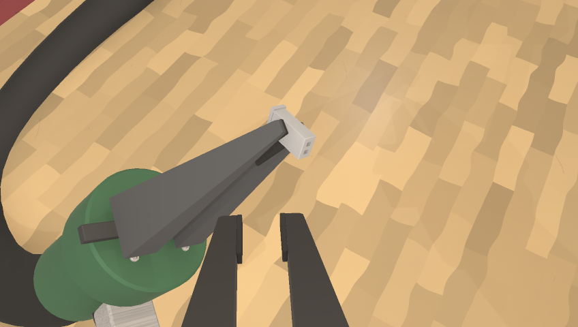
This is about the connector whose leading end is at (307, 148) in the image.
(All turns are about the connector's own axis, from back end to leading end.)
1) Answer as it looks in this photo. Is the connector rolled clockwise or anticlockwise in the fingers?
anticlockwise
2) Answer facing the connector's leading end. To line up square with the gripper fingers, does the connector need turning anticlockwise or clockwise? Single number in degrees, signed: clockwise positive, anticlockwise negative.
17.2
